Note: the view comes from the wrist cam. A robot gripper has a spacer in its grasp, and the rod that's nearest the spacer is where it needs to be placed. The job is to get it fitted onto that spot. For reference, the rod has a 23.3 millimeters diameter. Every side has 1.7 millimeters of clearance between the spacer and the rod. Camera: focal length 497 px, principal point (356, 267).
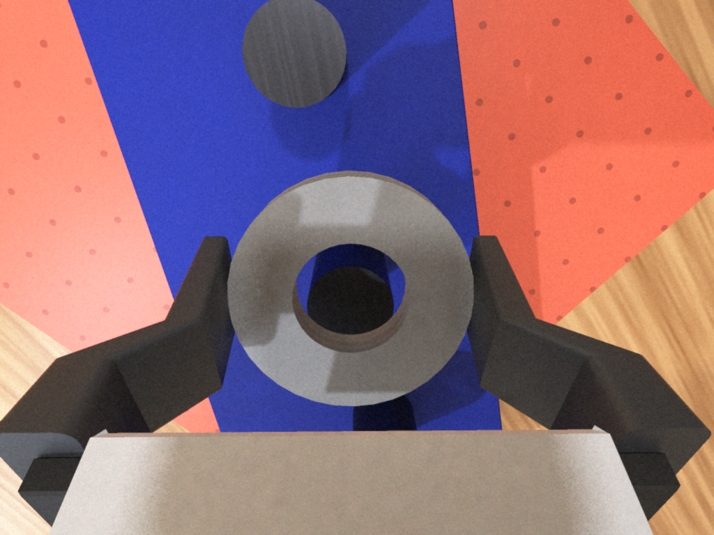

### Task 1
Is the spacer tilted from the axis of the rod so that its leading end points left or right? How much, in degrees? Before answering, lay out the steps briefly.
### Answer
Leading end at (351, 285)
10 mm back along its center line: (351, 300)
If it were straight, that would be at (351, 302)
The difference has a component of 0.0 px right
At about 4.42 px/mm, that's 0.0 / 4.42 = 0.0 mm
Its back end leans asin(0.0 / 10) = 0° that way
Final answer: 0 degrees

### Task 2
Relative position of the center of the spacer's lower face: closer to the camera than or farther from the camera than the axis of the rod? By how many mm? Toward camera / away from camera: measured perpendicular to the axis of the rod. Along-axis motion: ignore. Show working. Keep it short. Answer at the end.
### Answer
Leading end at (351, 285), rod at (350, 307)
Gap along the axis ≈ 8.3 mm
Pushed straight on, it lands at (350, 273)
Its miss has a component of 33.7 px closer to the camera
Scale that way ≈ 3.49 px/mm
Offset = 33.7 / 3.49 = 9.7 mm
Final answer: 9.7 mm closer
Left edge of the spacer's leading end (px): (236, 286)
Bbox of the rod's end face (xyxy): [307, 266, 393, 345]
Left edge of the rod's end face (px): (306, 307)
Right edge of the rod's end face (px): (393, 307)
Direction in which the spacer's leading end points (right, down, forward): [-0.01, -0.31, 0.95]
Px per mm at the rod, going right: 3.7
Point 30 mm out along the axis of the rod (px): (350, 366)
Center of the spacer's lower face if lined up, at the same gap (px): (350, 320)
